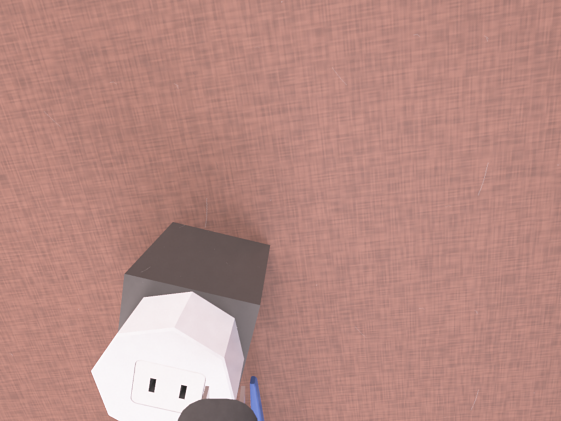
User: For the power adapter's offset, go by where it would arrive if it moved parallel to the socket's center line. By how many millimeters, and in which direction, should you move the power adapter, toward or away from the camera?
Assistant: 20.5 mm away from the camera
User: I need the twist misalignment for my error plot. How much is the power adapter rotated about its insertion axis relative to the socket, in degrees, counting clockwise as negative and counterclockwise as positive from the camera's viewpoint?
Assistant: 12°
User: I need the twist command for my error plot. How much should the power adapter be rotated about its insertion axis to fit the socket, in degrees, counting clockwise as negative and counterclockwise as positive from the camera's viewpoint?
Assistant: -12°
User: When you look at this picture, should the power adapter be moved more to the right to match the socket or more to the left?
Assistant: left
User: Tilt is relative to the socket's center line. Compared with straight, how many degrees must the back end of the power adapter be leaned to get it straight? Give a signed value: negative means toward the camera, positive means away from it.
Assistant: +9°
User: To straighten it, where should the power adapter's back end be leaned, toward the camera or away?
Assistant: It should be leaned away from the camera.
